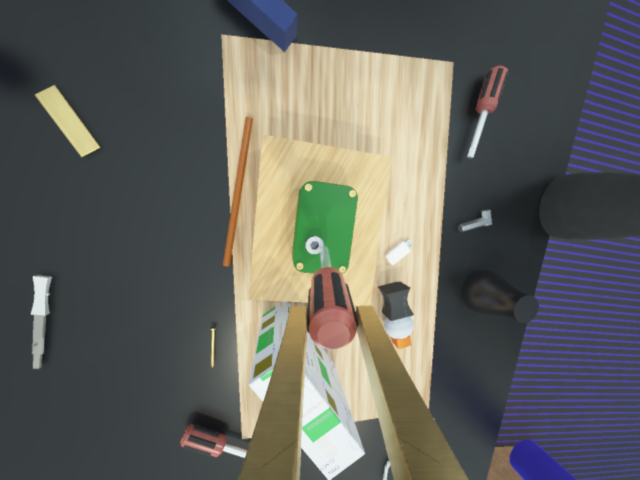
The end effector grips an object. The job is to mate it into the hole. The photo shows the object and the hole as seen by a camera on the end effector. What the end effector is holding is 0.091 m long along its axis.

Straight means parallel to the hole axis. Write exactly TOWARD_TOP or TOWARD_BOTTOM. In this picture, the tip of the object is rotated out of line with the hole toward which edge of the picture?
TOWARD_TOP
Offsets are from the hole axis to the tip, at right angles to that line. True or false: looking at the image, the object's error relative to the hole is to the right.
True
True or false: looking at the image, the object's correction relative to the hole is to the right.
False
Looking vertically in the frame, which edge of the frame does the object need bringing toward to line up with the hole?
The top edge
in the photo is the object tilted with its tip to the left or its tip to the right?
right
